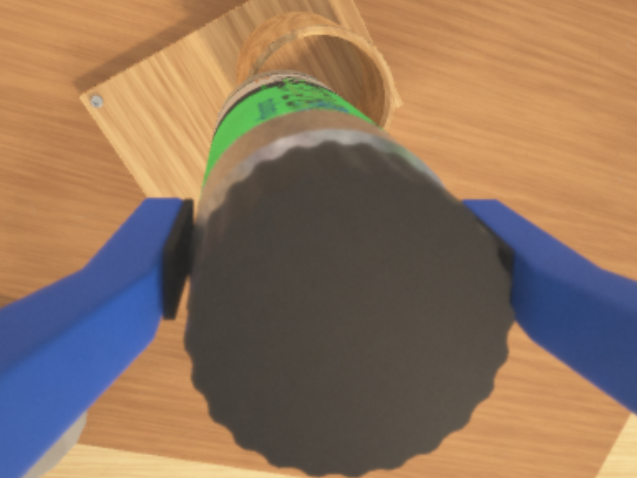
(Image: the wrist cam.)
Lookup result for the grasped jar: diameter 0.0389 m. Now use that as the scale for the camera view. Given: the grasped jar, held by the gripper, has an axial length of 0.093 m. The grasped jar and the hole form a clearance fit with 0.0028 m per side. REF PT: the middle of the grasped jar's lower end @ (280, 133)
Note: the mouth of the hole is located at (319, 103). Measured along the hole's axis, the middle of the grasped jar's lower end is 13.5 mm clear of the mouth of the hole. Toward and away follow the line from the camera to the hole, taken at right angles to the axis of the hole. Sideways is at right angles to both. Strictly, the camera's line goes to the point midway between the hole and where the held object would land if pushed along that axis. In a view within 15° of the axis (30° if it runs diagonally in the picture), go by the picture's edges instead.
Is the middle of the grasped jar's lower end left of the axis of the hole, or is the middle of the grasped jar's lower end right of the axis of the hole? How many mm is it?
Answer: left, 14.9 mm
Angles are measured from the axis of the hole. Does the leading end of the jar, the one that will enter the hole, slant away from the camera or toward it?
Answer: away
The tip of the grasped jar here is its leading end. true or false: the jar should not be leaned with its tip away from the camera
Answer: true
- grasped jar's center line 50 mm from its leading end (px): (302, 193)
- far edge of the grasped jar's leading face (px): (307, 183)
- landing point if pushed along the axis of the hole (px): (275, 120)
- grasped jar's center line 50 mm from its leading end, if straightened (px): (310, 217)
